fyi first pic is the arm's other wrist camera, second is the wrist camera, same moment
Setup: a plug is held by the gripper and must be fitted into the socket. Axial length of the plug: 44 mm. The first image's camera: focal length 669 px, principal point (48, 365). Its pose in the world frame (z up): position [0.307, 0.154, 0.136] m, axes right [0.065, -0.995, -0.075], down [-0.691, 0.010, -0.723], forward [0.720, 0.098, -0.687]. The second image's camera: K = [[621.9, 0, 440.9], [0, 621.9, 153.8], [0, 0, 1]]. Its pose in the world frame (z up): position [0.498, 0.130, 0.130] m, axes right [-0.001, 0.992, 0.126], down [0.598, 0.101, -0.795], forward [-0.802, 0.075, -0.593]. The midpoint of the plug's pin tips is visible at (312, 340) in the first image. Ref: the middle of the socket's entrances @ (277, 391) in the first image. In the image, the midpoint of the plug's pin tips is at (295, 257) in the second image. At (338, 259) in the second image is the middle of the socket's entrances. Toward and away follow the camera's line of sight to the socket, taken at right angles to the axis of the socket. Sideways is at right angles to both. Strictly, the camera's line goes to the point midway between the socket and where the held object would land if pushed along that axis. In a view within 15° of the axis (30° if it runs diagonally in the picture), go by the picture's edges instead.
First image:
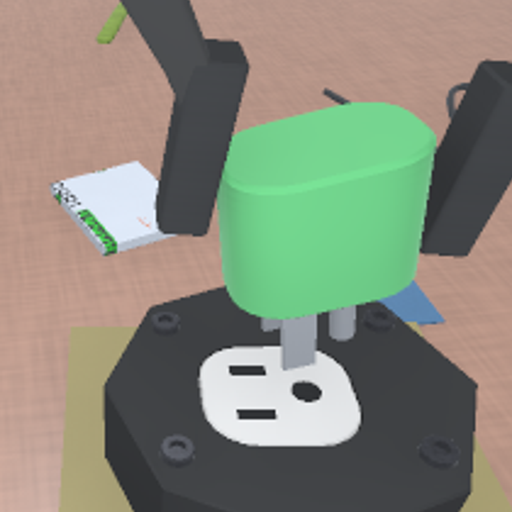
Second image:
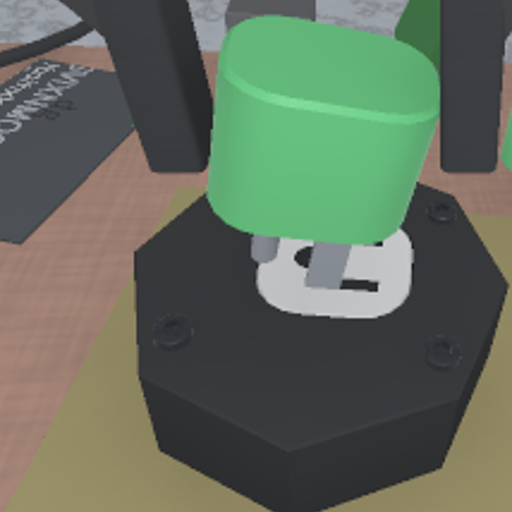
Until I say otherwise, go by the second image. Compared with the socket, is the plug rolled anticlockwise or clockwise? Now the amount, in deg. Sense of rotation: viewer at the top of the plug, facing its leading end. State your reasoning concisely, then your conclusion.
Across its leading end, its midline runs from (250, 253) to (338, 261)
Matched to the socket, that would run from (251, 249) to (337, 266)
So it's rolled about 8° anticlockwise
=> 8° anticlockwise

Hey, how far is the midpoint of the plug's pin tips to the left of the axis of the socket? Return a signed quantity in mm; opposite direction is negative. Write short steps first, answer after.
Leading end at (295, 257), socket at (338, 259)
Gap along the axis ≈ 7.4 mm
Pushed straight in, it lands at (295, 283)
Its miss has a component of 41.9 px to the left
Scale that way ≈ 5.02 px/mm
Offset = 41.9 / 5.02 = 8.3 mm
=> 8.3

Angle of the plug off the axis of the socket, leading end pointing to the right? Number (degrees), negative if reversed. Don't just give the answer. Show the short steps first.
Leading end at (295, 257)
30 mm back along its center line: (322, 135)
If it were straight, that would be at (292, 129)
The difference has a component of 29.6 px to the right
At about 6.3 px/mm, that's 29.6 / 6.3 = 4.7 mm
Its top leans asin(4.7 / 30) = 9° that way, so its leading end points to the left
=> -9

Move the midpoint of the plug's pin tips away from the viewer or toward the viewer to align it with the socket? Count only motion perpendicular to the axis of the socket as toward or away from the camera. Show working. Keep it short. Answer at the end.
The second image: leading end at (295, 257), socket at (338, 259)
The first image: leading end at (312, 340), socket at (277, 391)
Let g be the gap along the axis, d the offset away from the second image's camera, and s the offset to the right in the second image
s ≈ -8.3 mm
In the second image it looks 0.2 mm out along the axis: 0.69 g + 0.73 d + 0.03 s = 0.2
In the first image it looks 11.9 mm out along the axis: 0.71 g - 0.62 d - 0.32 s = 11.9
Solving: g = 7.4 mm, d = -6.4 mm
=> away

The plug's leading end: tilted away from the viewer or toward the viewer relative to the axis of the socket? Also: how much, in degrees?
2° away
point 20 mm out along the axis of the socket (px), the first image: (294, 317)
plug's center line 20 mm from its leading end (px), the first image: (315, 261)
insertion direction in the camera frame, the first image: [0.07, 0.72, 0.69]
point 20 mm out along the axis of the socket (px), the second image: (340, 186)
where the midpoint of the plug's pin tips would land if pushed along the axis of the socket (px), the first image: (305, 366)
